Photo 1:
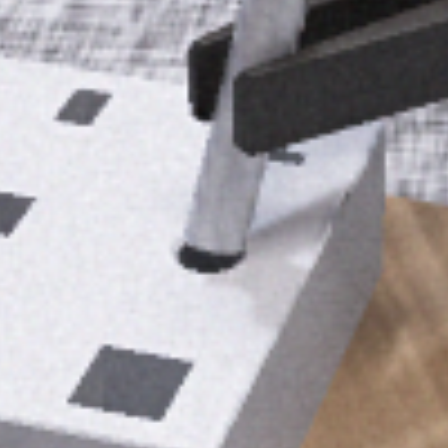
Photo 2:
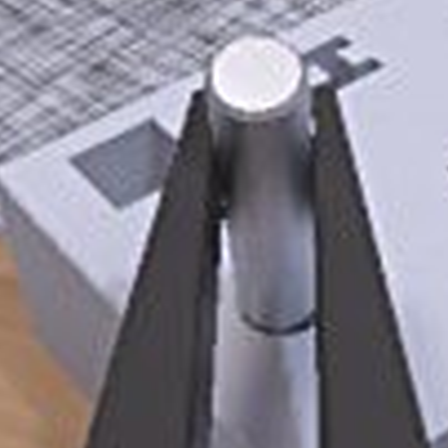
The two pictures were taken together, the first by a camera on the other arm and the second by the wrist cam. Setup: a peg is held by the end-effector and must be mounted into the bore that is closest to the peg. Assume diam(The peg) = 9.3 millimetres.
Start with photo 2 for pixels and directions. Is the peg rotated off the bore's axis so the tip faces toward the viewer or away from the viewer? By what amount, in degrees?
away, 18.2 degrees

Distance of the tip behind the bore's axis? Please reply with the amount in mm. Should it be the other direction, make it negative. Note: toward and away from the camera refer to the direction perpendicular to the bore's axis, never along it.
-0.3

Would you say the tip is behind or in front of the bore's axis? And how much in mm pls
in front, 0.3 mm

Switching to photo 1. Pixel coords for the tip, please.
(213, 244)

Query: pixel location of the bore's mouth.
(209, 250)

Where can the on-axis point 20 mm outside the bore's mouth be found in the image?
(206, 135)

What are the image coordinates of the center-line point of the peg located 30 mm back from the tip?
(261, 55)

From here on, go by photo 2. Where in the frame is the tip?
(278, 294)

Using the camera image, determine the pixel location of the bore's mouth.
(284, 300)

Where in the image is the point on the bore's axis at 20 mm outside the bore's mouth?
(270, 162)

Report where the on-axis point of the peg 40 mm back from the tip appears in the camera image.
(257, 83)

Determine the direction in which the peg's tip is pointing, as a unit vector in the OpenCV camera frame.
[0.01, 0.56, 0.83]

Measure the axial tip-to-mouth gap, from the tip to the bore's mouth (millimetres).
1.4 mm

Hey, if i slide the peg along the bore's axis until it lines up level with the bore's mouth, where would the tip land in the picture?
(278, 302)

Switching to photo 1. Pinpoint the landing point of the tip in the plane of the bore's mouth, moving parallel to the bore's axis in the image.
(213, 251)
